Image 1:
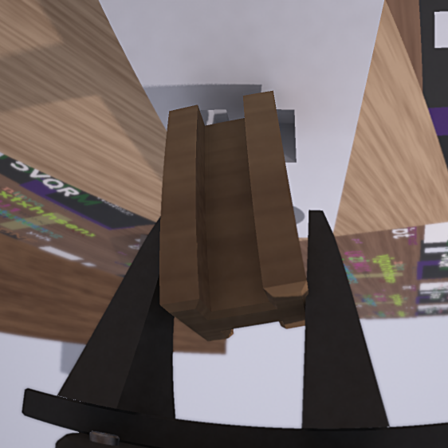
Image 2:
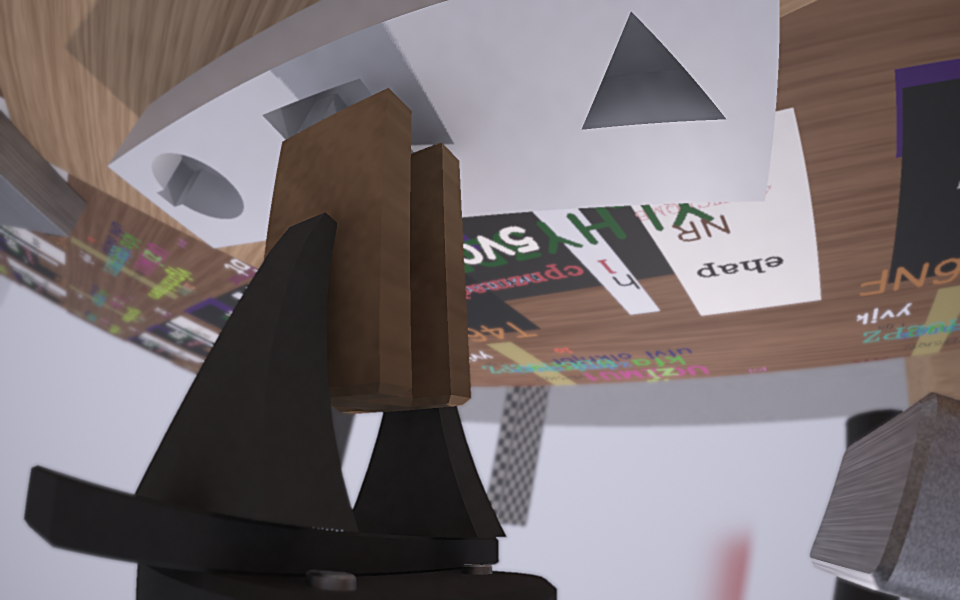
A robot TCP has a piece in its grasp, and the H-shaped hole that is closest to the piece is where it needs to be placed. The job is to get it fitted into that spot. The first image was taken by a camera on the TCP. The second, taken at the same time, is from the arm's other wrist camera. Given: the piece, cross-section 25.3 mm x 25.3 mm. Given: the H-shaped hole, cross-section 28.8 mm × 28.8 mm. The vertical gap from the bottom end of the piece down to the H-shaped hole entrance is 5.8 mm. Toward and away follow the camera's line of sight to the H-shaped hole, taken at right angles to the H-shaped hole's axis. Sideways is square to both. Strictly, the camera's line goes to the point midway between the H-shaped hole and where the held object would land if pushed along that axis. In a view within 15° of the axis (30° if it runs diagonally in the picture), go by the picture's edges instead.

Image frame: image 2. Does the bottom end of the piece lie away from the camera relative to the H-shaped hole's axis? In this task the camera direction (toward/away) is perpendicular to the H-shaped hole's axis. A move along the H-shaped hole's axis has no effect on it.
No
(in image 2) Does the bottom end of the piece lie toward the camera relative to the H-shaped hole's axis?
Yes
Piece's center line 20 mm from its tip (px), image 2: (367, 234)
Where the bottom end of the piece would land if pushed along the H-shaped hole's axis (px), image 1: (233, 115)
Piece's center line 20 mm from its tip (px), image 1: (233, 194)
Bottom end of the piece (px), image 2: (372, 144)
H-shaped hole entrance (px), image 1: (246, 138)
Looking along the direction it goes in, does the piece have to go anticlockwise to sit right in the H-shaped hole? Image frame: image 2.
No
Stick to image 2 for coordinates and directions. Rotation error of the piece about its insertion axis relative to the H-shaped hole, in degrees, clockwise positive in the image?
-2
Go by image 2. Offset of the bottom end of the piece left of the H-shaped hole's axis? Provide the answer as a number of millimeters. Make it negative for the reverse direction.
-6
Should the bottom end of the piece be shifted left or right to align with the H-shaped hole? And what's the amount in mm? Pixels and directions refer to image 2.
Left, 6 mm
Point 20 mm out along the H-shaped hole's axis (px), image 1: (239, 200)
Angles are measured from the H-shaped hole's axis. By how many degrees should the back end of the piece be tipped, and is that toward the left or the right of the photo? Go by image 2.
16°, toward the left.
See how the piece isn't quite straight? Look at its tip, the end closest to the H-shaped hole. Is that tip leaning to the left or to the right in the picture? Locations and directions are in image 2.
Left
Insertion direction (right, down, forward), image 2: [0.19, -0.89, 0.41]
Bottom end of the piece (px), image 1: (230, 132)
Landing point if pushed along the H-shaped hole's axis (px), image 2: (381, 124)
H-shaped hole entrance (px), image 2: (344, 142)
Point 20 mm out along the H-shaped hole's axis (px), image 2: (310, 215)
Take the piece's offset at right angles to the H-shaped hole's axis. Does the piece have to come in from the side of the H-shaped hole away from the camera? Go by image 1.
No
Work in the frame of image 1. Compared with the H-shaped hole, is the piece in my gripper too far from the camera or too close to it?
It's too close to the camera.
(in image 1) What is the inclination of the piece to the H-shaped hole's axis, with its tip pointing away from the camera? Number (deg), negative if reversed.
13
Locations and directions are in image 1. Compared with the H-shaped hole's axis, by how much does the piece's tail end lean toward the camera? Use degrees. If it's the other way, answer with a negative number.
13
